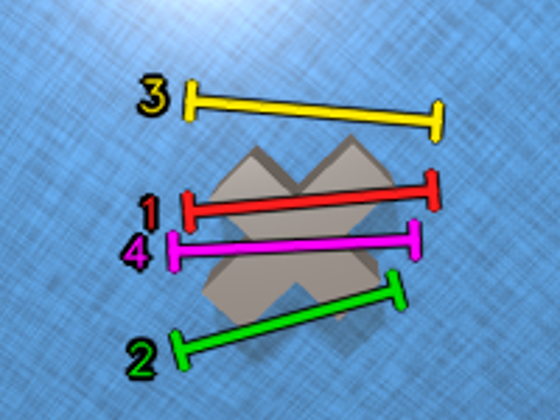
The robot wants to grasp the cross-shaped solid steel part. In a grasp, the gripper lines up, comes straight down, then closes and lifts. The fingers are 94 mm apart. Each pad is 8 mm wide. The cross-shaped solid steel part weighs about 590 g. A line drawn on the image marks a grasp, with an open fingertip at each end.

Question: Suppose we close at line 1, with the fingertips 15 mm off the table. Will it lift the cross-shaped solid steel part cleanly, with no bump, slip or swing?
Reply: Yes.
